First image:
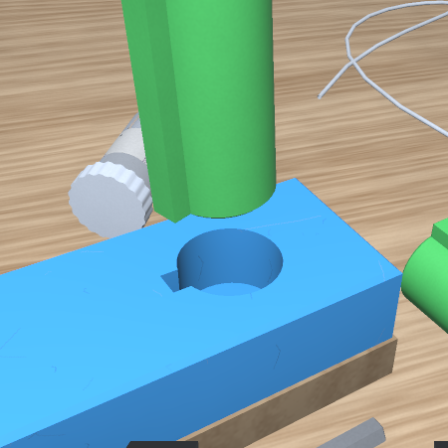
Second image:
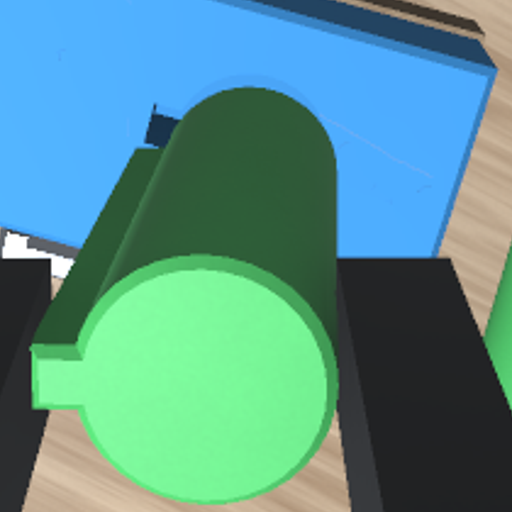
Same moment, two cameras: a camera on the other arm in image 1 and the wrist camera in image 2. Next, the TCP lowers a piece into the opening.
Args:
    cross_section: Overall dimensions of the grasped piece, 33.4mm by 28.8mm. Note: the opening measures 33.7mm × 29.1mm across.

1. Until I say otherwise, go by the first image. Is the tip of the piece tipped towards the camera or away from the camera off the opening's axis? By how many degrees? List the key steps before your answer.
If it were straight, the piece would be seen about 55° from end-on
It's seen about 55° from end-on
Its back end leans 55 - 55 = 0°
=> 0°

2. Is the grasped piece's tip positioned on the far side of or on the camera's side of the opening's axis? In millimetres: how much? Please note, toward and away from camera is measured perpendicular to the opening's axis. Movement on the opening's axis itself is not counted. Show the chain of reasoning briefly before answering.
The first image: tip at (220, 187), opening at (230, 260)
The second image: tip at (250, 169), opening at (249, 150)
Let g be the gap along the axis, d the offset away from the first image's camera, and s the offset to the right in the first image
s ≈ -1.9 mm
In the first image it looks 19.0 mm out along the axis: 0.77 g + 0.64 d = 19.0
In the second image it looks 3.0 mm out along the axis: 0.29 g - 0.75 d + 0.6 s = 3.0
Solving: g = 22.1 mm, d = 3.0 mm
=> Far side, 3.0 mm

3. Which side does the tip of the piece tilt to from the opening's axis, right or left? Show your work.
Tip at (220, 187)
30 mm back along its center line: (212, 81)
If it were straight, that would be at (216, 80)
The difference has a component of 4.9 px left
At about 4.35 px/mm, that's 4.9 / 4.35 = 1.1 mm
Its back end leans asin(1.1 / 30) = 2° that way, so its tip points right
=> Right

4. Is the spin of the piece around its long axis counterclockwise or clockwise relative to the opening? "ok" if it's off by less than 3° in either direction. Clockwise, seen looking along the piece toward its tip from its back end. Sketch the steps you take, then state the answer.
Across its tip, its midline runs from (175, 214) to (261, 162)
Matched to the opening, that would run from (166, 206) to (271, 169)
So it's rolled about 15° counterclockwise
=> Counterclockwise

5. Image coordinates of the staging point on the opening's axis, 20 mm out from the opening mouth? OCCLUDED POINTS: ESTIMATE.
(228, 201)

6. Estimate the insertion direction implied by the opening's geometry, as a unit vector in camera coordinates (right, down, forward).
[-0.08, 0.73, 0.67]

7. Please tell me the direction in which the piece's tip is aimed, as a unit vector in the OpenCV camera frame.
[-0.04, 0.72, 0.69]

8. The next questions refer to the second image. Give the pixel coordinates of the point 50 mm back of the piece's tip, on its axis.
(226, 281)

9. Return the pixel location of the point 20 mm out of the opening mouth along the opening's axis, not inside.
(246, 185)

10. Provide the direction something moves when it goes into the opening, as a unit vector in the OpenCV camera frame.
[0.04, -0.20, 0.98]

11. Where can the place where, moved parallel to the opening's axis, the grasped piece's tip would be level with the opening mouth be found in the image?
(253, 132)

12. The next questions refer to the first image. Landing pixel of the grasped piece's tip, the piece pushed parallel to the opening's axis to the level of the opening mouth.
(223, 253)

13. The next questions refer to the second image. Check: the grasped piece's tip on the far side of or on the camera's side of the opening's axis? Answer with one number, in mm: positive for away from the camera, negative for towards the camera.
-3.6
